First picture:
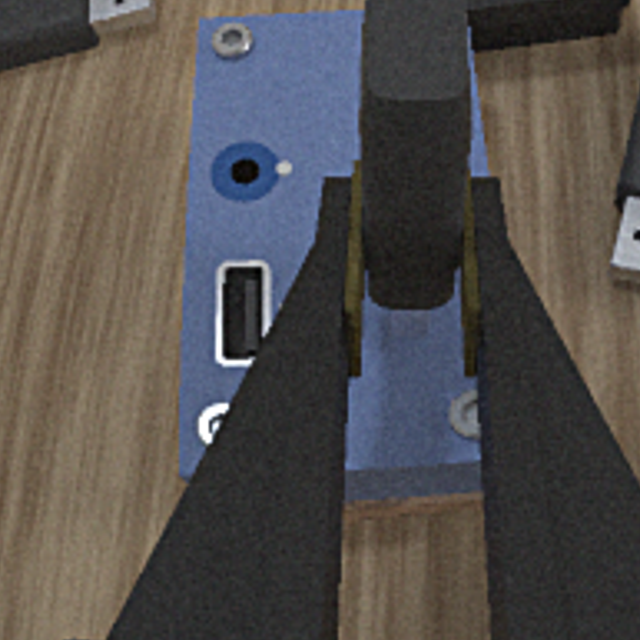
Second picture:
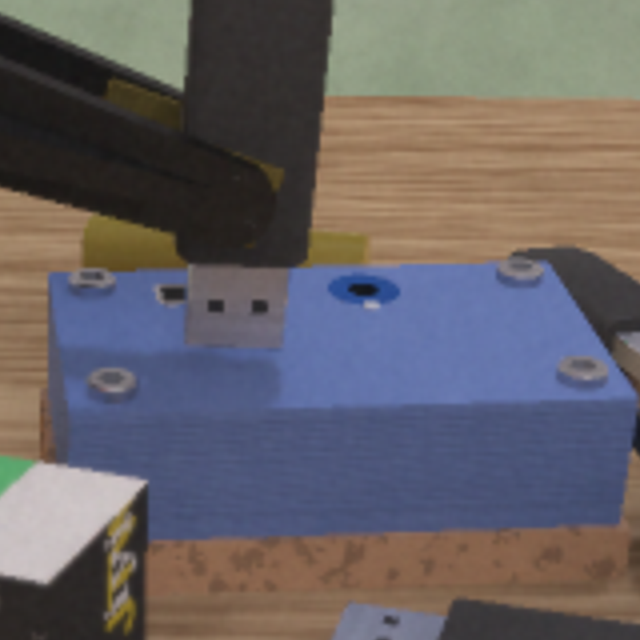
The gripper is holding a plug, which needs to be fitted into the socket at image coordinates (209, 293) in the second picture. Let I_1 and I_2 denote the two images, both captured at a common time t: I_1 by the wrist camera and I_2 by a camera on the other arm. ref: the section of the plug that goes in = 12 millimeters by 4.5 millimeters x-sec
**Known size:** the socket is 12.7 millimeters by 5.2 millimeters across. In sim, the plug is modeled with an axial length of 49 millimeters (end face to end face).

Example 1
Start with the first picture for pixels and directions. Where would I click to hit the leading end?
(408, 293)
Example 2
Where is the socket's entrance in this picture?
(243, 312)
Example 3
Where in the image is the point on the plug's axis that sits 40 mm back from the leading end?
(414, 99)
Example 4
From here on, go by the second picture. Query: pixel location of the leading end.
(232, 340)
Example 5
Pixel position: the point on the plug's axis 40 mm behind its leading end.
(259, 25)
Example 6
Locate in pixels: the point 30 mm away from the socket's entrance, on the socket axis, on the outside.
(218, 75)
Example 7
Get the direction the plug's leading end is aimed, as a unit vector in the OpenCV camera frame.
[-0.05, 0.87, 0.49]
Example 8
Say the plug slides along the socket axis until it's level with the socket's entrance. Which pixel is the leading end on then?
(231, 363)
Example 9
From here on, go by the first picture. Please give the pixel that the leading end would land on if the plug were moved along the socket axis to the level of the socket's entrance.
(409, 303)
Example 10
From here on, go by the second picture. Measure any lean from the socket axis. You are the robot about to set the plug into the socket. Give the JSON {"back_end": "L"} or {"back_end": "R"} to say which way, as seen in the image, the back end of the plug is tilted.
{"back_end": "R"}
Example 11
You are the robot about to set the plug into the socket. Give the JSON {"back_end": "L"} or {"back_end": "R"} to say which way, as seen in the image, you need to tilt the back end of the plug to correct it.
{"back_end": "L"}
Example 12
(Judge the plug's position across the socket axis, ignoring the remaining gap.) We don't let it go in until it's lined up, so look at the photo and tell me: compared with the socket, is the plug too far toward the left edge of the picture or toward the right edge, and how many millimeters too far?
Toward the right edge, 3.2 mm
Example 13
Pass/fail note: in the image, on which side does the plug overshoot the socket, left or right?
Right
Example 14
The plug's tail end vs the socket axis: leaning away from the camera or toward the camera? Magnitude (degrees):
toward, 1°
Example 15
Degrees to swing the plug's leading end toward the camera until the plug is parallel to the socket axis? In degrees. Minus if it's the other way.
1
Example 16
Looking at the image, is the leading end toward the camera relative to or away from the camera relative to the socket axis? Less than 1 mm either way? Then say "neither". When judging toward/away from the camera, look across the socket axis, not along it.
toward
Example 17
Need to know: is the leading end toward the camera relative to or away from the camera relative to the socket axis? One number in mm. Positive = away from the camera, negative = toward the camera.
-20.5
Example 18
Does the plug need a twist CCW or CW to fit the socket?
It needs a 4° twist CCW.
